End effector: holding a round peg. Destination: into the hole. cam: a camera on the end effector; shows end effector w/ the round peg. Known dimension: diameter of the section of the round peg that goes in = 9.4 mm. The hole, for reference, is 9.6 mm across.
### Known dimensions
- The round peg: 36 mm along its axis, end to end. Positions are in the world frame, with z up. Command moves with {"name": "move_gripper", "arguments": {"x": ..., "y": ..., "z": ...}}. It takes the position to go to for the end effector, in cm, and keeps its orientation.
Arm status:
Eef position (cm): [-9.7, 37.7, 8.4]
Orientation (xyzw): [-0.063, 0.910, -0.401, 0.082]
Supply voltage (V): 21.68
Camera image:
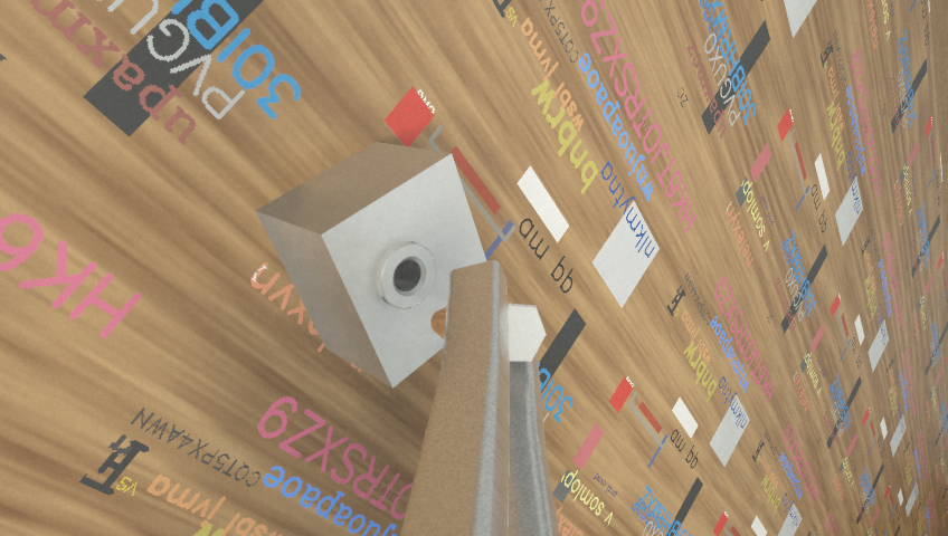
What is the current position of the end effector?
[-9.7, 37.7, 8.4]

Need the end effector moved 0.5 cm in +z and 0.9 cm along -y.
{"name": "move_gripper", "arguments": {"x": -9.7, "y": 36.8, "z": 8.9}}

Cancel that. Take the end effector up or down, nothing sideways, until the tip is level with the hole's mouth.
{"name": "move_gripper", "arguments": {"x": -9.7, "y": 37.7, "z": 6.5}}
